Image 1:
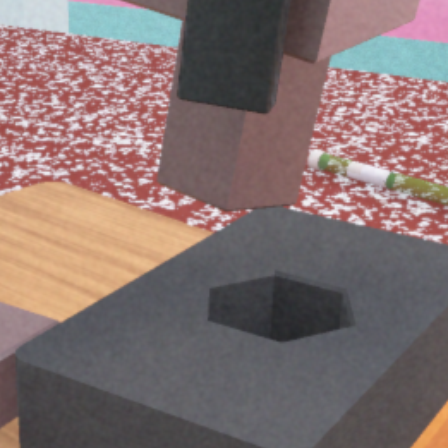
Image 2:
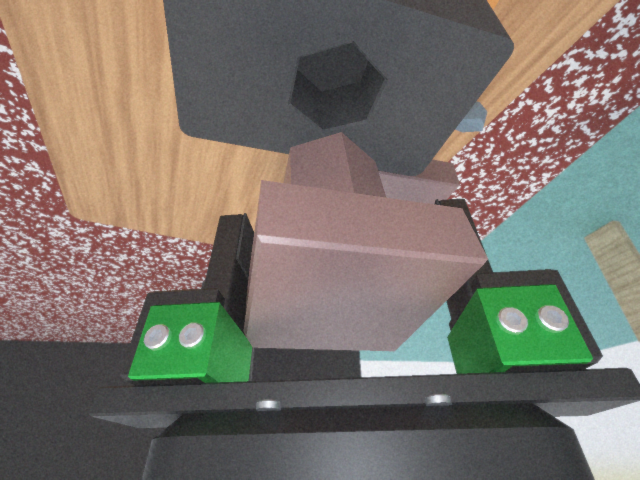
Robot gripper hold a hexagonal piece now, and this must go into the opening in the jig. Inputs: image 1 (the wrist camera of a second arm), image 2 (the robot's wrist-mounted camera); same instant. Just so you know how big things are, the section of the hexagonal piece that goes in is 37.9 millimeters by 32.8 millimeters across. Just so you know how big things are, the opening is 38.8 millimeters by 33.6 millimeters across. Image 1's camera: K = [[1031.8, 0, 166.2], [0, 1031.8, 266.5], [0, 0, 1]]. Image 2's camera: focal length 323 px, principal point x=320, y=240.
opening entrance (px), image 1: x=277, y=303
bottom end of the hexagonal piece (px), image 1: x=225, y=180
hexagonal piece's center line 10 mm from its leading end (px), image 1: x=233, y=141
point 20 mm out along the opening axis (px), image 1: x=282, y=227
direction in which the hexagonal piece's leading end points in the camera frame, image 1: [-0.15, 0.86, 0.48]
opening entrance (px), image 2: x=336, y=93
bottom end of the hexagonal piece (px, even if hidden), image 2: x=327, y=173
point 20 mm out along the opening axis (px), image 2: x=338, y=126
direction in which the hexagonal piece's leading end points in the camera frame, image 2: [-0.07, -0.76, 0.65]
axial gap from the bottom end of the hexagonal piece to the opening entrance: 28.4 mm
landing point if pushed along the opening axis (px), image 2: x=325, y=125
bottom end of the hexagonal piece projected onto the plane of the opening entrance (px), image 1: x=221, y=288
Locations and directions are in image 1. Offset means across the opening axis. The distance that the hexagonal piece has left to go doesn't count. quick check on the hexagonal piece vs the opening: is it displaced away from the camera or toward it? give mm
away from the camera, 7.4 mm
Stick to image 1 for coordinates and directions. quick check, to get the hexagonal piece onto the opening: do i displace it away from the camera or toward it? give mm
toward the camera, 7.4 mm
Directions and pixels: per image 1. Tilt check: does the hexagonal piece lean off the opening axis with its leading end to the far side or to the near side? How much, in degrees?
5 degrees to the far side
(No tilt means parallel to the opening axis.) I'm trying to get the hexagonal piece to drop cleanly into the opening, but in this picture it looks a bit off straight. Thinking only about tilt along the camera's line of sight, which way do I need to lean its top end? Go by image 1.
Away from the camera
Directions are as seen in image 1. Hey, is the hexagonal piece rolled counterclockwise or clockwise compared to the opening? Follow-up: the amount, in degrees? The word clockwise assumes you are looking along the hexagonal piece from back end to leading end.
1 degree counterclockwise
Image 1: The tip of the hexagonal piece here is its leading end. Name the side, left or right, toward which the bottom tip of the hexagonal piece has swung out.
left
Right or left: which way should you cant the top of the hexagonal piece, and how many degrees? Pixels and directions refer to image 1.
Left, 8 degrees
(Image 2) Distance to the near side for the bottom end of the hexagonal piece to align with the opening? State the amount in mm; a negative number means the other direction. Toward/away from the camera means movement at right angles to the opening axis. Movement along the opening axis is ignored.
+15.0
